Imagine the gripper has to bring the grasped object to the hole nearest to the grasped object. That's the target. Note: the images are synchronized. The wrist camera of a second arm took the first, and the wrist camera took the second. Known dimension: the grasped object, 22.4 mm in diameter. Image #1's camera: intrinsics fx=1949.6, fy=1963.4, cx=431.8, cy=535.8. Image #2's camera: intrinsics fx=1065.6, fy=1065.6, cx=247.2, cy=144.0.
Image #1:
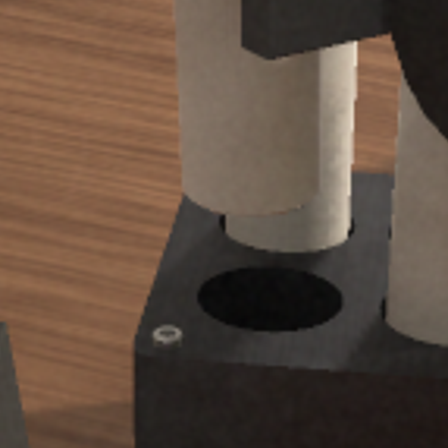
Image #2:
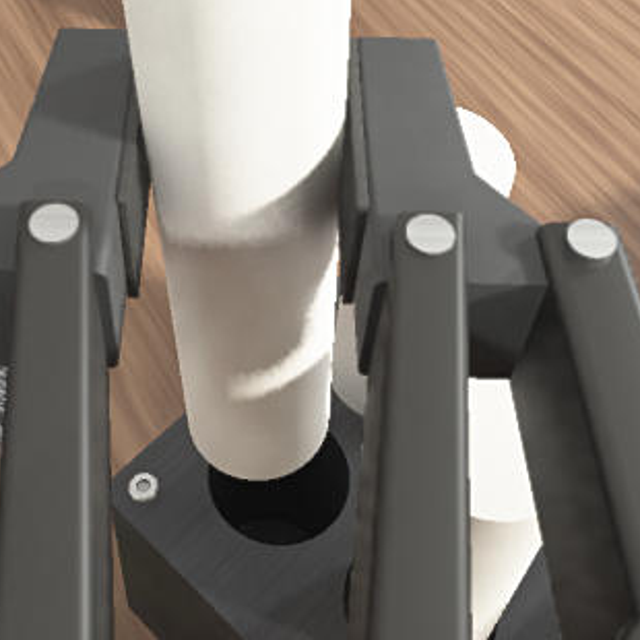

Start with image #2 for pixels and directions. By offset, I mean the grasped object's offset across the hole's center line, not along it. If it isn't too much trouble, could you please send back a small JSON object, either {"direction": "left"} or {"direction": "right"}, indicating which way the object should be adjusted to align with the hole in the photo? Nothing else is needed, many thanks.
{"direction": "right"}
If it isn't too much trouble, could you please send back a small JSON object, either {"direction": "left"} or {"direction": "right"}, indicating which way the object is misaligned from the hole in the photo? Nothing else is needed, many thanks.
{"direction": "left"}
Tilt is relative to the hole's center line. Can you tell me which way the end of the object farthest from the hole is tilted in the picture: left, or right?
Left
